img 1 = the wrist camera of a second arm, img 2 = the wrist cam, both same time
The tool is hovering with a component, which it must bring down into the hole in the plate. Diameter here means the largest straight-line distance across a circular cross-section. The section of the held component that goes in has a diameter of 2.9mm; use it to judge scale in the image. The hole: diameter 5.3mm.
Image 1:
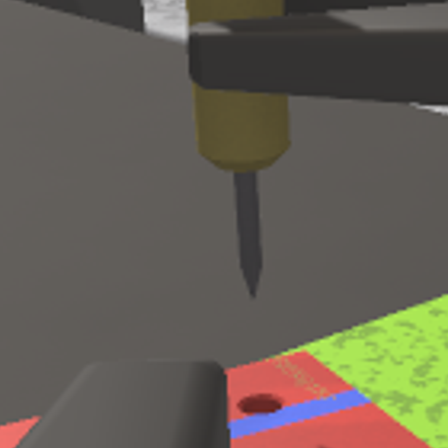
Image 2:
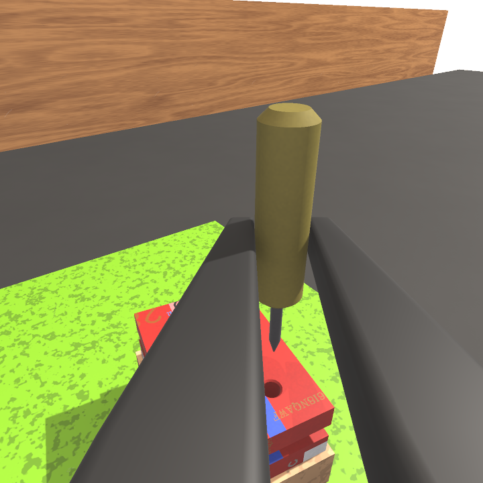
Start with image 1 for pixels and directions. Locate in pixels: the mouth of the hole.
(261,404)
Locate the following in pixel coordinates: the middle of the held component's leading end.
(253,297)
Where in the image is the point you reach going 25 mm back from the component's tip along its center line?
(240,104)
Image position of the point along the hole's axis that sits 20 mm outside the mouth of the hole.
(249,258)
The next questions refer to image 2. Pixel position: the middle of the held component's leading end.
(273,351)
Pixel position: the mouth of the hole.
(271,388)
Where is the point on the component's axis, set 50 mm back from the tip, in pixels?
(285,166)
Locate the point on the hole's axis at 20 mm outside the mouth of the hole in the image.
(274,336)
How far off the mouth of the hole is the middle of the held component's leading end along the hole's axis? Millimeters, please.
14.7 mm
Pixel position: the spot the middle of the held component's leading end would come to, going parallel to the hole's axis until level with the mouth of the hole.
(271,388)
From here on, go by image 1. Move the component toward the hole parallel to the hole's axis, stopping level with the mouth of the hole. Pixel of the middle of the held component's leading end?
(261,404)
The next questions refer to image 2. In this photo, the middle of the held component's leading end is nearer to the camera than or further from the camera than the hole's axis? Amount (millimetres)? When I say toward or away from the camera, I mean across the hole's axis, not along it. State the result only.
0.0 mm
